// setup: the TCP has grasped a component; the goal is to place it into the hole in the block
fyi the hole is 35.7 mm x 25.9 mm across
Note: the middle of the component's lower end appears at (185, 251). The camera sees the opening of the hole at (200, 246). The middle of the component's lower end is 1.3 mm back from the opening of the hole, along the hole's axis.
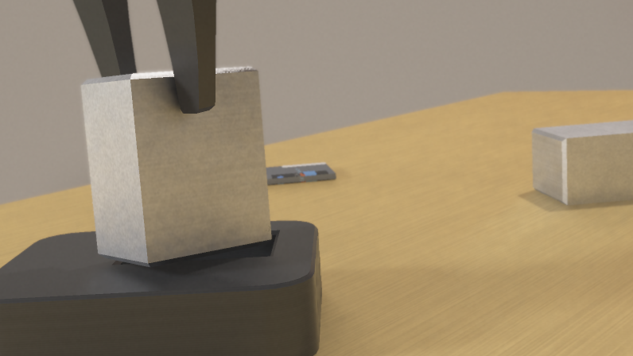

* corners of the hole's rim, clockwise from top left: (138, 238), (275, 231), (269, 255), (116, 263)
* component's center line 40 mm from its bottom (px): (169, 80)
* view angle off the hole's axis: 77 degrees
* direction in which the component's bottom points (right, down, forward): [0.08, 0.99, 0.13]
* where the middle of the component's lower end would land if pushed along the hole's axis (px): (185, 256)
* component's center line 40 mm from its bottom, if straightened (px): (169, 80)
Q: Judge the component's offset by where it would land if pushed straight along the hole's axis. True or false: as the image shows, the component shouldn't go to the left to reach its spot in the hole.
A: True
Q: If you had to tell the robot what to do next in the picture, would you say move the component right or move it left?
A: I'd say move it right.
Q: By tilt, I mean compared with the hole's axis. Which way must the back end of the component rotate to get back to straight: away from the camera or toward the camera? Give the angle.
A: Toward the camera, 4°
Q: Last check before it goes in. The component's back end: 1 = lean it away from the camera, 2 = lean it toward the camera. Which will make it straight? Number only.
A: 2
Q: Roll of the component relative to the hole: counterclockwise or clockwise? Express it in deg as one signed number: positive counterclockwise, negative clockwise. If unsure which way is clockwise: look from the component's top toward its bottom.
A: 41
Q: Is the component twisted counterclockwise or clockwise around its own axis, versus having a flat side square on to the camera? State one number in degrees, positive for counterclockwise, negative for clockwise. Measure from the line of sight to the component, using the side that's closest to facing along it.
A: 31
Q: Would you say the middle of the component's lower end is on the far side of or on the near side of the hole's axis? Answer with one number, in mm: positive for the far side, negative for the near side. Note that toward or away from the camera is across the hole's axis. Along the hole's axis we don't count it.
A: -9.3
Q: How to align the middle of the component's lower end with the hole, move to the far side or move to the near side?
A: far side
